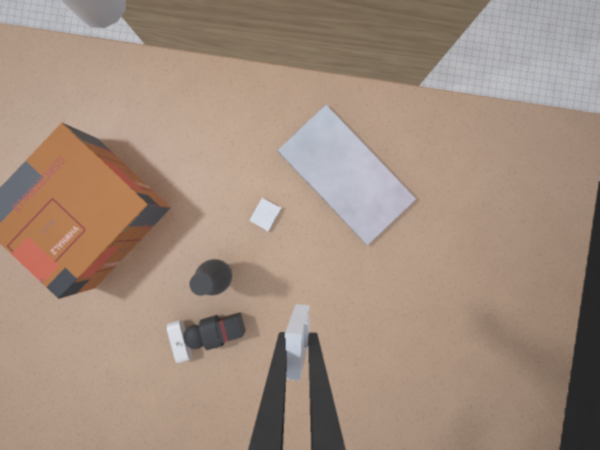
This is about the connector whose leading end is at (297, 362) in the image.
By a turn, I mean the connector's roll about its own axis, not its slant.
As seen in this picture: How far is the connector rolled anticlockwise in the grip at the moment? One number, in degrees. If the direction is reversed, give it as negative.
-8
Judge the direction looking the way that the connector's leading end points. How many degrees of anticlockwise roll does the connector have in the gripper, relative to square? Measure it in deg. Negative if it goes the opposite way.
-8
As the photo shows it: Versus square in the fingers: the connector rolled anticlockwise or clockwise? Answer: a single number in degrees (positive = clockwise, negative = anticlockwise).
8
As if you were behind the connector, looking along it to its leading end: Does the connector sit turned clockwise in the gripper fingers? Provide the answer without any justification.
Yes
